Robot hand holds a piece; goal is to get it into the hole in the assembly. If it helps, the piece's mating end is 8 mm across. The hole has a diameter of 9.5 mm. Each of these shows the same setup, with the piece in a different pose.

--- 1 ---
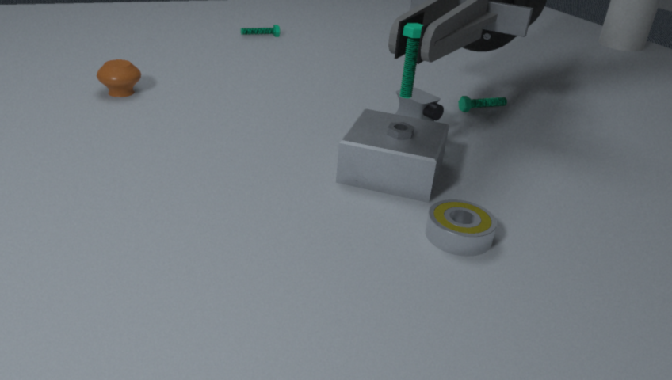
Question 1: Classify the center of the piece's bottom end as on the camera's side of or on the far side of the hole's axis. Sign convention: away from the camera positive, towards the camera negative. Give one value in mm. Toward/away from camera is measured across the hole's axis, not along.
0.0

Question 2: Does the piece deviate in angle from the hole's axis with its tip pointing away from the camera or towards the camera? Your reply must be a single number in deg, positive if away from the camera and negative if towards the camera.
0.0

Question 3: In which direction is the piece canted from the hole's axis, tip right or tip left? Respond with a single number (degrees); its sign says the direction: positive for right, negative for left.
0.0

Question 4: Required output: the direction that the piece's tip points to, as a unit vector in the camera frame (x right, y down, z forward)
[-0.07, 0.86, 0.50]

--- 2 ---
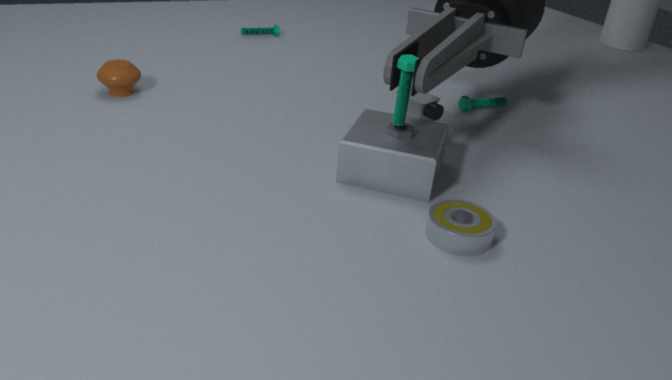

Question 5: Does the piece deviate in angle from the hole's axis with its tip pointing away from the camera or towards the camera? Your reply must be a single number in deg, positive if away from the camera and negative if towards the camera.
5.7

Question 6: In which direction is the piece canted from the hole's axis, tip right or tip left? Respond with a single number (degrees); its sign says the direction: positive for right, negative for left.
-1.6

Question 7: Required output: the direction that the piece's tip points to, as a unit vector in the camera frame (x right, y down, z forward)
[-0.09, 0.80, 0.59]

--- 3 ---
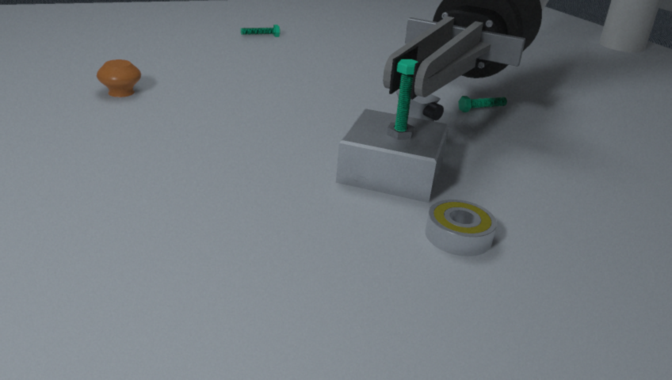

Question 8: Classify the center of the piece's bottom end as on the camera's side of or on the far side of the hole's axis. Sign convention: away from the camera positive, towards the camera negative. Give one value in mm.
-3.5

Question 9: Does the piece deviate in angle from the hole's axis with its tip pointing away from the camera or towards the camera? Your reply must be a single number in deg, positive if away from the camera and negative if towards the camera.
0.3

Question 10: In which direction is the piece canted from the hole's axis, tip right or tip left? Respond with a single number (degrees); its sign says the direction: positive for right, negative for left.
0.7

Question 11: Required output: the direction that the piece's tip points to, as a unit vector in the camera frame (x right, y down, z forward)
[-0.06, 0.86, 0.51]

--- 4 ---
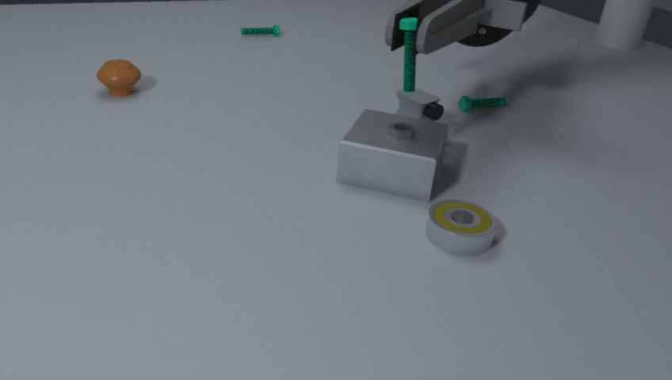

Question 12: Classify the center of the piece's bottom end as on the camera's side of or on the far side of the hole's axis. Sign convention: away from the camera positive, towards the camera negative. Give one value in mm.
3.7

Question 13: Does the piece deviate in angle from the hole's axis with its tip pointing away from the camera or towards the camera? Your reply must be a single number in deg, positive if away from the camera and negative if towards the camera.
-6.0

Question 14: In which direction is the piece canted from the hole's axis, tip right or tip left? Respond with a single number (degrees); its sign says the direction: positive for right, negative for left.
6.3

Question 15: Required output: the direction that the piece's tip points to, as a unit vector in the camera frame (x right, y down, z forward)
[0.02, 0.92, 0.40]

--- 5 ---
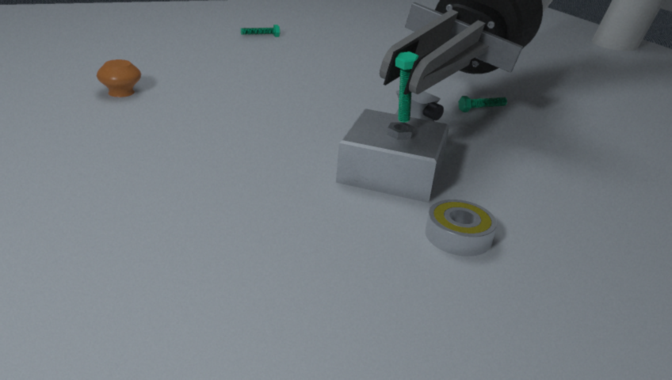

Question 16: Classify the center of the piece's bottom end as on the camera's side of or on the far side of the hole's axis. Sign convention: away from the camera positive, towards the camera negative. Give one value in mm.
3.5

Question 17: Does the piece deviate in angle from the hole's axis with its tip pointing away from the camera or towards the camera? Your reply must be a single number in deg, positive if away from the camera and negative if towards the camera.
8.4

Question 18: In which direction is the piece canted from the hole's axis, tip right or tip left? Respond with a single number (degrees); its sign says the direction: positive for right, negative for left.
4.7

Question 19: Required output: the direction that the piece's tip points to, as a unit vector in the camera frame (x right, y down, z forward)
[0.03, 0.79, 0.61]

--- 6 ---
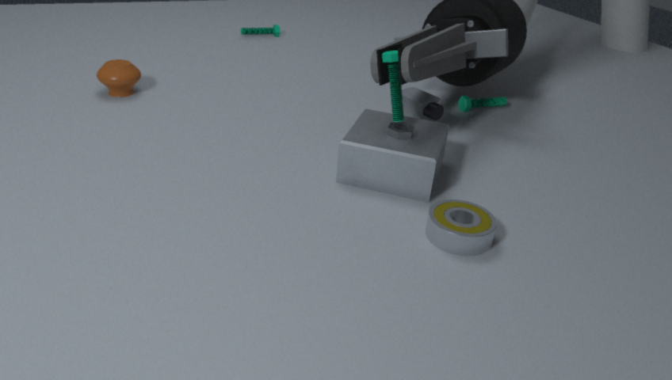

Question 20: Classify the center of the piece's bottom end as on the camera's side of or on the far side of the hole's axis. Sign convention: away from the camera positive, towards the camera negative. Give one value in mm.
2.9

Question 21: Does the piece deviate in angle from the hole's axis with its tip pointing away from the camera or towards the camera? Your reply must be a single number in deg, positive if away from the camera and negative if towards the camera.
-10.6

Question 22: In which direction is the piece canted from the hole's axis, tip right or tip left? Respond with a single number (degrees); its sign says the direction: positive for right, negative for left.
12.1

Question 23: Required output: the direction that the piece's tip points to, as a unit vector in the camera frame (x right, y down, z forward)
[0.11, 0.94, 0.31]

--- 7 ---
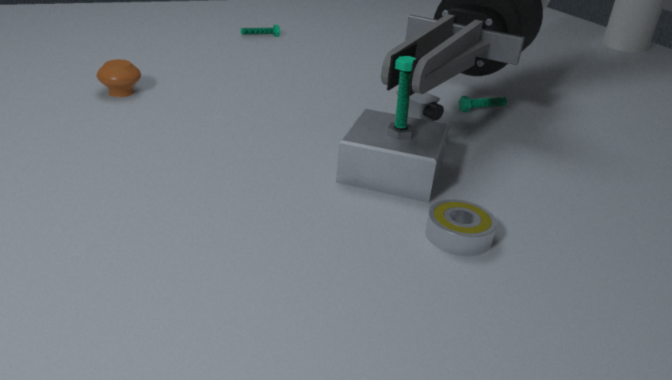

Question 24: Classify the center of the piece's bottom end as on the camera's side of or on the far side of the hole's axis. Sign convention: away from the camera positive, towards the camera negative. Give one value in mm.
0.1

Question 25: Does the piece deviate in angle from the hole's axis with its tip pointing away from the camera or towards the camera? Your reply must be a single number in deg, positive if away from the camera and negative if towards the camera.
-0.2

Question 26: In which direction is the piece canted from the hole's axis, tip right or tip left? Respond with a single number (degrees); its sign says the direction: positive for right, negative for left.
2.5

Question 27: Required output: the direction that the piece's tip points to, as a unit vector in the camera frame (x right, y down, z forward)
[-0.03, 0.87, 0.50]

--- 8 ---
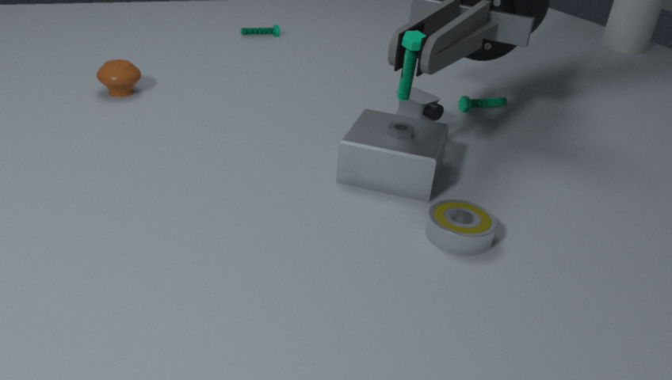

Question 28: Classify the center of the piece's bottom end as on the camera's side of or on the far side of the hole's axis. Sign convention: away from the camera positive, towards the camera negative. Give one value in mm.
0.5

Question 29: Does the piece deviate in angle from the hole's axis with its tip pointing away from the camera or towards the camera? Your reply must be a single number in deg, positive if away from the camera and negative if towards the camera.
16.9

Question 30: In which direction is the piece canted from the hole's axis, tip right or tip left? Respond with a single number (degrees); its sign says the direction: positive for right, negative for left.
-2.7

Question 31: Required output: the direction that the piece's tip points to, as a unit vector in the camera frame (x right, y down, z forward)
[-0.07, 0.67, 0.74]
